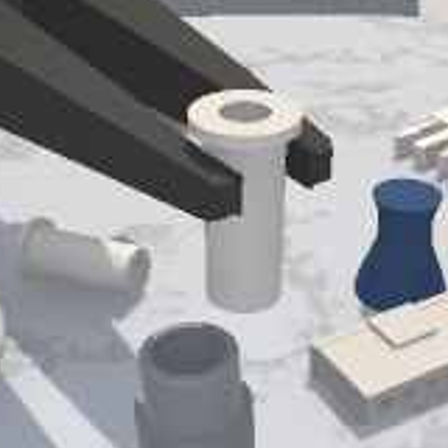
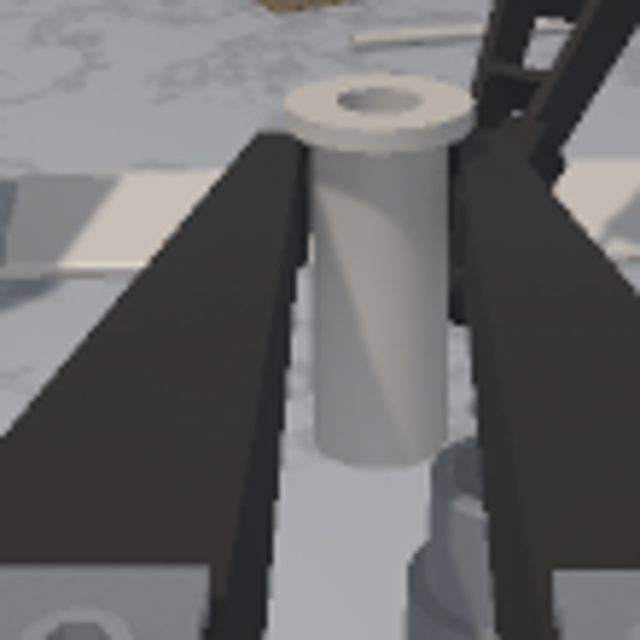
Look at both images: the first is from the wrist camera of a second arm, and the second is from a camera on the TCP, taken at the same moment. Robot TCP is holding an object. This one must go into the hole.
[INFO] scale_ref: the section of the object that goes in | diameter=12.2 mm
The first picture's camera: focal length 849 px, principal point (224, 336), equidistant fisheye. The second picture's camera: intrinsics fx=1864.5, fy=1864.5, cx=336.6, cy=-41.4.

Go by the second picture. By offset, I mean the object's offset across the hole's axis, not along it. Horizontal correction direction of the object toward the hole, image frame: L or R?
R
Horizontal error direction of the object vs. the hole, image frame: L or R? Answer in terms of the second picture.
L
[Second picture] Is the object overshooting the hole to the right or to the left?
left
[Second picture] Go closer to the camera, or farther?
Farther.
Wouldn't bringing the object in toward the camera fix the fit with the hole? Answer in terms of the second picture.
No
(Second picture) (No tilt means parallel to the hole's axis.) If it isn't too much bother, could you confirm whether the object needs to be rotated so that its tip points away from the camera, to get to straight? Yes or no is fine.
Yes
